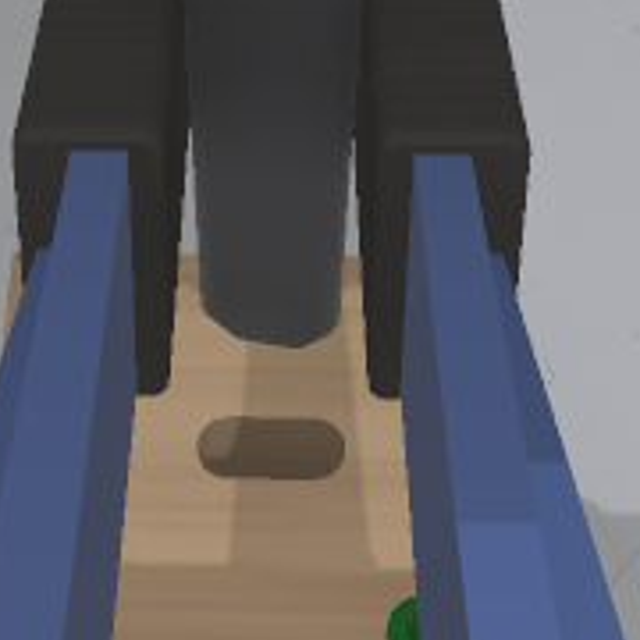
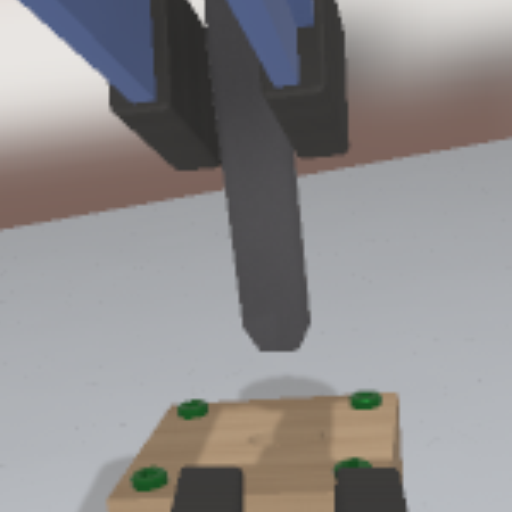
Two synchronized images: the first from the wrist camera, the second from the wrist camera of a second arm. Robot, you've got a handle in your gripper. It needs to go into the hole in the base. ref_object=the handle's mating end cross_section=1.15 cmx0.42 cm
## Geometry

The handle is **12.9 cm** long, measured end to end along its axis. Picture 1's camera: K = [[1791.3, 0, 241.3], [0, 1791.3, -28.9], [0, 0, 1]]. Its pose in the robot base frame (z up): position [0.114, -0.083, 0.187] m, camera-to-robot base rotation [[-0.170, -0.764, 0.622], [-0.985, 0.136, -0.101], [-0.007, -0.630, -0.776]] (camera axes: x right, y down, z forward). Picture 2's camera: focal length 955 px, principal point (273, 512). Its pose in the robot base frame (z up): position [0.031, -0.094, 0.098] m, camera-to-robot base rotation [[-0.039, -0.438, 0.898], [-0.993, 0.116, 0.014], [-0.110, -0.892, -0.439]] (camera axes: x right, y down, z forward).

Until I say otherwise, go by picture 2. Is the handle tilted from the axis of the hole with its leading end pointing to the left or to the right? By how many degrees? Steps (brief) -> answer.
Leading end at (279, 349)
30 mm back along its center line: (257, 155)
If it were straight, that would be at (257, 155)
The difference has a component of 0.3 px to the left
At about 6.67 px/mm, that's 0.3 / 6.67 = 0.0 mm
Its tail end leans asin(0.0 / 30) = 0° that way
Answer: 0 deg
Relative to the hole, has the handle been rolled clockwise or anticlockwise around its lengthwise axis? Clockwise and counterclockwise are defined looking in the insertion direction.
clockwise
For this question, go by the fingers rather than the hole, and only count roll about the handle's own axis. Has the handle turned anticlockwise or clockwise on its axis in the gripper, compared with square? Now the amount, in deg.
10 deg clockwise
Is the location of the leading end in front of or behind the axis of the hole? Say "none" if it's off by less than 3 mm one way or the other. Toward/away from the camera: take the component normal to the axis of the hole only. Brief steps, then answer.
Picture 2: leading end at (279, 349), hole at (286, 437)
Picture 1: leading end at (270, 330), hole at (271, 447)
Let g be the gap along the axis, d the offset away from picture 2's camera, and s the offset to the right in picture 2
s ≈ 0.5 mm
In picture 2 it looks 14.5 mm out along the axis: 0.93 g + 0.37 d = 14.5
In picture 1 it looks 9.4 mm out along the axis: 0.41 g + 0.9 d + 0.16 s = 9.4
Solving: g = 14.0 mm, d = 4.0 mm
Answer: behind
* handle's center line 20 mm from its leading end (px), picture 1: (270, 202)
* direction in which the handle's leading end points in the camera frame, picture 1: [0.01, 0.63, 0.77]
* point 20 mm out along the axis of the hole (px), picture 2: (272, 319)
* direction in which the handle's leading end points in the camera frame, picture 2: [0.11, 0.89, 0.44]
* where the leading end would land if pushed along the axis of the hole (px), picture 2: (288, 428)
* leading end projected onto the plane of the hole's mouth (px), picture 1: (269, 405)
